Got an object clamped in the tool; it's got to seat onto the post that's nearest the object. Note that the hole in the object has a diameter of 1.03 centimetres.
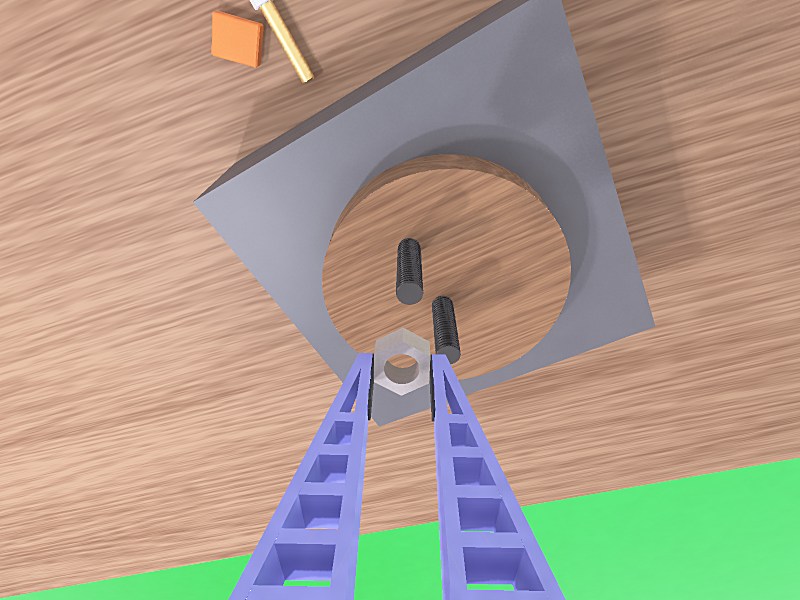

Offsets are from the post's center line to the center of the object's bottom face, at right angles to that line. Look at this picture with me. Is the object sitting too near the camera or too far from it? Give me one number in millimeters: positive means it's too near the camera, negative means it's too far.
-2.2 mm

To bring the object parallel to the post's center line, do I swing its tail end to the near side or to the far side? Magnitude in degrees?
9° to the far side

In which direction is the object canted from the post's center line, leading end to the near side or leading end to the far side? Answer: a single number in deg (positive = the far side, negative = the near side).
+9

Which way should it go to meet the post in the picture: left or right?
Right

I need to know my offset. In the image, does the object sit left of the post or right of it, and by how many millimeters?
Left of it, 2.3 mm
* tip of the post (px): [409, 294]
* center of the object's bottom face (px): [402, 353]
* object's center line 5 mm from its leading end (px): [402, 362]
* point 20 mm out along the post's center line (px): [409, 328]
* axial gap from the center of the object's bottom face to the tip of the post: 29.9 mm
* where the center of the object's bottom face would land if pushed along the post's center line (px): [403, 299]
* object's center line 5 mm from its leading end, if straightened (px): [402, 364]
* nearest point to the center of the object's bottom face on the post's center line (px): [409, 347]
